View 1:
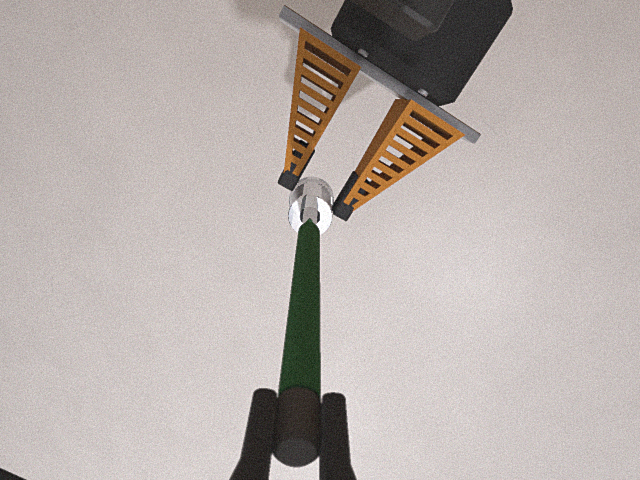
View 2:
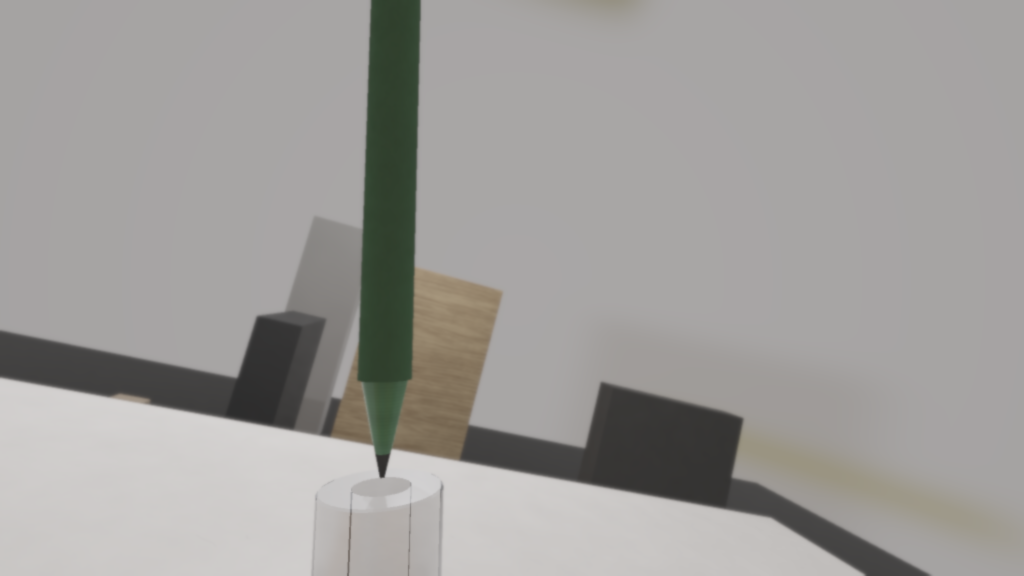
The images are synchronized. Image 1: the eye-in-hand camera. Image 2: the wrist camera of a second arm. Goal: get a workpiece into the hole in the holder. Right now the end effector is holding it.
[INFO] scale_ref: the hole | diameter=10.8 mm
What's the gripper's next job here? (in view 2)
Shift the workpiece 0.6 mm towards the camera. Then push it straight in.
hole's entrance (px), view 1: x=310, y=216
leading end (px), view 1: x=309, y=218
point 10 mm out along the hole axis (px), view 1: x=309, y=223
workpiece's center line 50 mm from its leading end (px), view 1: x=307, y=262
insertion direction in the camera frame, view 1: [0.01, -0.41, 0.91]
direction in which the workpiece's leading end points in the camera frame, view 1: [0.00, -0.40, 0.92]
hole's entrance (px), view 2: x=381, y=486
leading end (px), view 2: x=382, y=477
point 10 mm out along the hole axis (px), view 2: x=383, y=430
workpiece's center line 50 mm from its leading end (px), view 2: x=389, y=216
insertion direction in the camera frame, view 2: [0.00, 0.99, -0.11]
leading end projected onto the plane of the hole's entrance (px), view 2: x=381, y=485
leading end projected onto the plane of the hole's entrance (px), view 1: x=309, y=217
